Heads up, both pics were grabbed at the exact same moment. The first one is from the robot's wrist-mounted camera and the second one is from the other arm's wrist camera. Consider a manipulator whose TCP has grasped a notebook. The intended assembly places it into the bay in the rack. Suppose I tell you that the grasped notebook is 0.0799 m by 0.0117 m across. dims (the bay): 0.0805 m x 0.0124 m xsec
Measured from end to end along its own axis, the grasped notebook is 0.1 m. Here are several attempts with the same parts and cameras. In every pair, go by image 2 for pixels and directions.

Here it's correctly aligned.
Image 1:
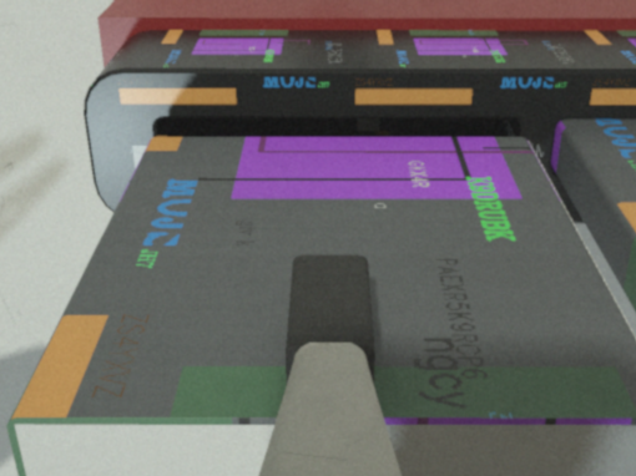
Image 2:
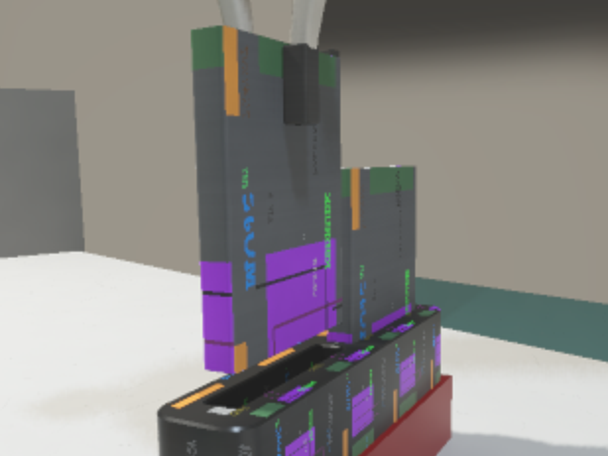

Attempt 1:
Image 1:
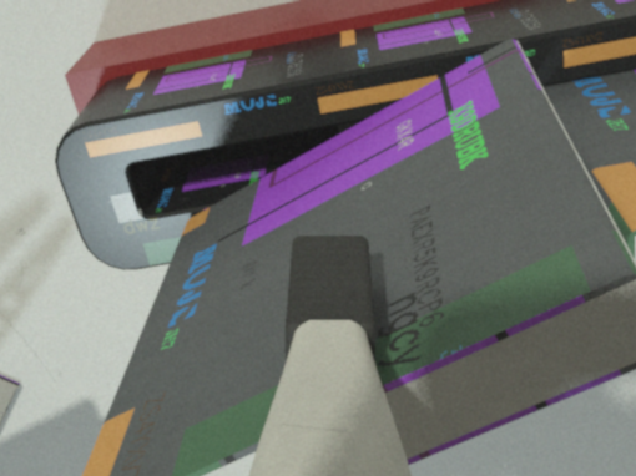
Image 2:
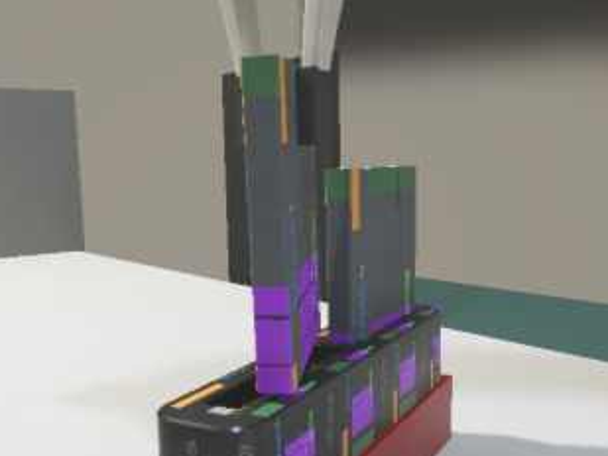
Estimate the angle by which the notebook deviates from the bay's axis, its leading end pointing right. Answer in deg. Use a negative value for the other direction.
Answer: +1
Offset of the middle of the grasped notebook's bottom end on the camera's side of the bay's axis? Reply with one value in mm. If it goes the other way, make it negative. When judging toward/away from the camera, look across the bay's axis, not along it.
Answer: -7.7
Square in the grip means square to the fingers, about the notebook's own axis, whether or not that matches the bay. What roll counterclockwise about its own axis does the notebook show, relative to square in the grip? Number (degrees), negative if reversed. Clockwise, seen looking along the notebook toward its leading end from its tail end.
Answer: +31
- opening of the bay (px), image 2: (282, 371)
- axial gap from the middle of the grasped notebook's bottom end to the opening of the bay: 3.9 mm

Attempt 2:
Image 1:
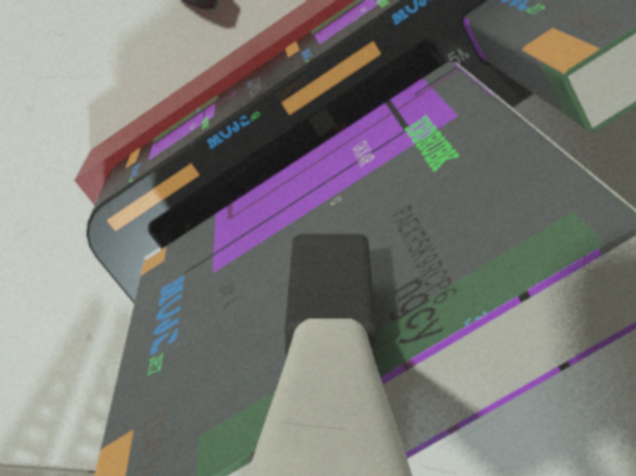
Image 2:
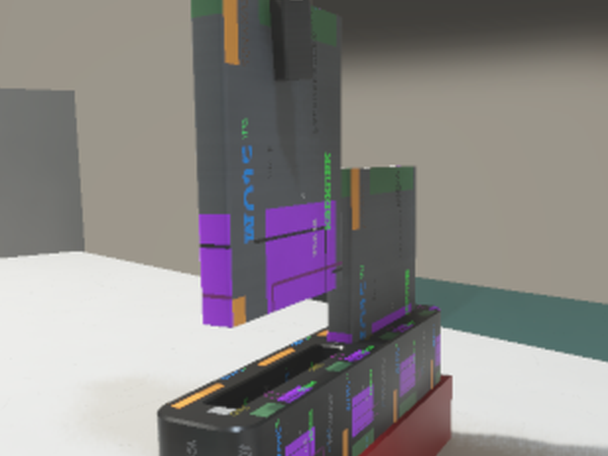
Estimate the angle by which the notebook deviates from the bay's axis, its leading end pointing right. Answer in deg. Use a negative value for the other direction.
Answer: 0
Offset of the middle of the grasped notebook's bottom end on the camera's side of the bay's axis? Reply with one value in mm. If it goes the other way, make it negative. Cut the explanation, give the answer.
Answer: 0.0
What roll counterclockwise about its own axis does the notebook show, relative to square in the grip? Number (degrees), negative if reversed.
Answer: +32
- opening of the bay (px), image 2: (282, 371)
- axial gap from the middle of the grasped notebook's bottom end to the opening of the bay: 24.8 mm

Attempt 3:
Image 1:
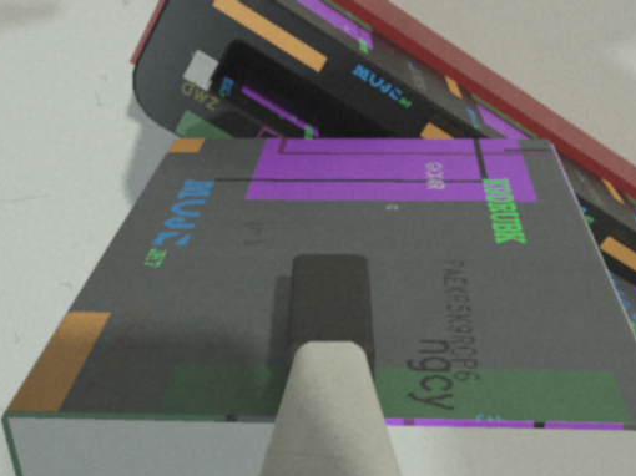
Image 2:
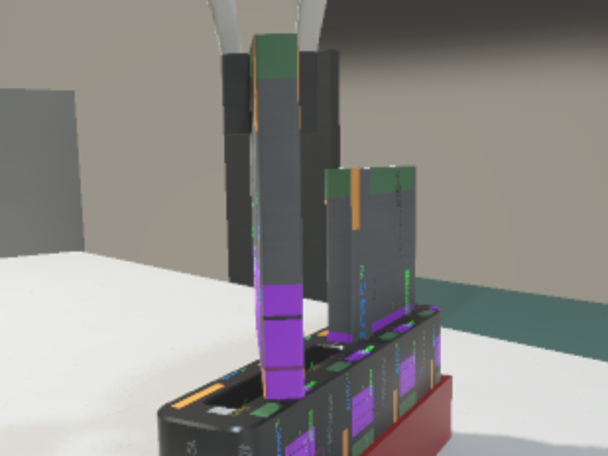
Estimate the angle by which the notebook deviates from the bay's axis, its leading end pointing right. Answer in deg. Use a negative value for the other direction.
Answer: 0
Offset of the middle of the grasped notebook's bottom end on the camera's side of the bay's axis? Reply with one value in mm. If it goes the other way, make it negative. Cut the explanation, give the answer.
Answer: +5.3
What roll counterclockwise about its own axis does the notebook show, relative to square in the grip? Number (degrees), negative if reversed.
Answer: +1
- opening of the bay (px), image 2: (282, 371)
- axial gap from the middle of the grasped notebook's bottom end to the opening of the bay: 7.7 mm
